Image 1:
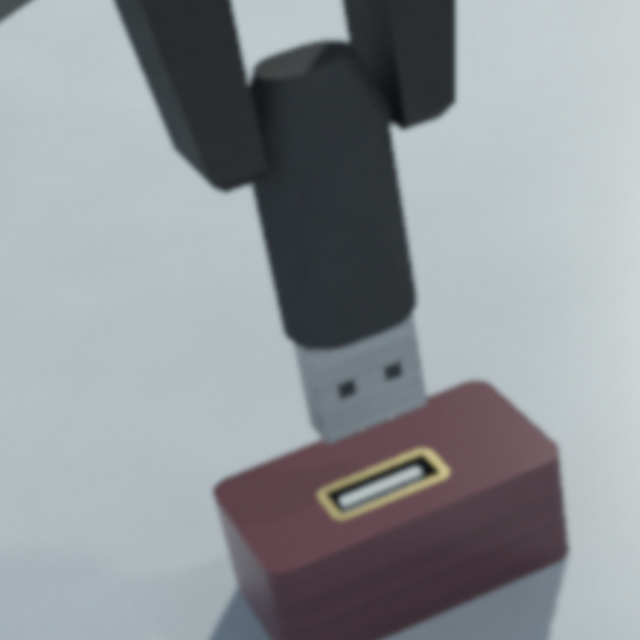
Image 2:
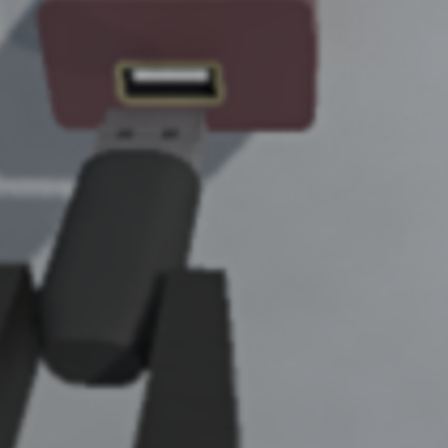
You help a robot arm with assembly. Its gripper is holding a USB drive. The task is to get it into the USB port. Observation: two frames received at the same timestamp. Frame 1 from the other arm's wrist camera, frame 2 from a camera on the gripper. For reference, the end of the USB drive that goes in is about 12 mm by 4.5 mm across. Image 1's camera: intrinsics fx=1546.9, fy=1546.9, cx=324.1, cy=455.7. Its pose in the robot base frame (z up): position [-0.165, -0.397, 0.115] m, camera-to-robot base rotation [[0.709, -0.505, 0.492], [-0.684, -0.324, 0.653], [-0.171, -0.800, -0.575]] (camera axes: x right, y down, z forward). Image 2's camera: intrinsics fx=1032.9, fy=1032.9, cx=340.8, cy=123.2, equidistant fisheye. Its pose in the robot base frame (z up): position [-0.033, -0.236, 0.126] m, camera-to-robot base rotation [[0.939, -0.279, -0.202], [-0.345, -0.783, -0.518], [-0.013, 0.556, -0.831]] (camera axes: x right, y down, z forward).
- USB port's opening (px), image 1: (383, 483)
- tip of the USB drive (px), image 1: (369, 415)
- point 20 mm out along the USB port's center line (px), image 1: (353, 328)
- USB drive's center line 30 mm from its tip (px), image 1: (321, 157)
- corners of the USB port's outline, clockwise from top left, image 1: (323, 493), (423, 452), (442, 473), (341, 515)
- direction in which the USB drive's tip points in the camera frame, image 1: [0.17, 0.80, 0.58]
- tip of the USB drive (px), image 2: (157, 122)
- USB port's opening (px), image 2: (169, 83)
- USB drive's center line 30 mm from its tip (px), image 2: (110, 291)
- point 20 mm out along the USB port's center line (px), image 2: (142, 175)
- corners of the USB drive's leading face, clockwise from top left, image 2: (107, 107), (204, 107), (207, 138), (111, 137)
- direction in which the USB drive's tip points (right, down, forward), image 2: [0.01, -0.56, 0.83]
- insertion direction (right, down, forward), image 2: [0.01, -0.56, 0.83]
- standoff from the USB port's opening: 9.2 mm
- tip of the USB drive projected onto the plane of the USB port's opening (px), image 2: (168, 83)
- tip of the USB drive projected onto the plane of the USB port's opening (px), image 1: (382, 484)
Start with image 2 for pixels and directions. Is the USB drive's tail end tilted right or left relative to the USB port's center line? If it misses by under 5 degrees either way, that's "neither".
neither
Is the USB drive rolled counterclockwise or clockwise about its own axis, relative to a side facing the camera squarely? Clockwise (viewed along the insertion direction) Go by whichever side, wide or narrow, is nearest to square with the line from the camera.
counterclockwise
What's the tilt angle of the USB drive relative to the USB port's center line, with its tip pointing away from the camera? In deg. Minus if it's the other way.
0
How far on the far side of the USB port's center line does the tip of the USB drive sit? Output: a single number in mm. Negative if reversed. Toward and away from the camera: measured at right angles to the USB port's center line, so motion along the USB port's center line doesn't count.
0.1
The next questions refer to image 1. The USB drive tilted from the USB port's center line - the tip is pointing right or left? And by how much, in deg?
0 degrees
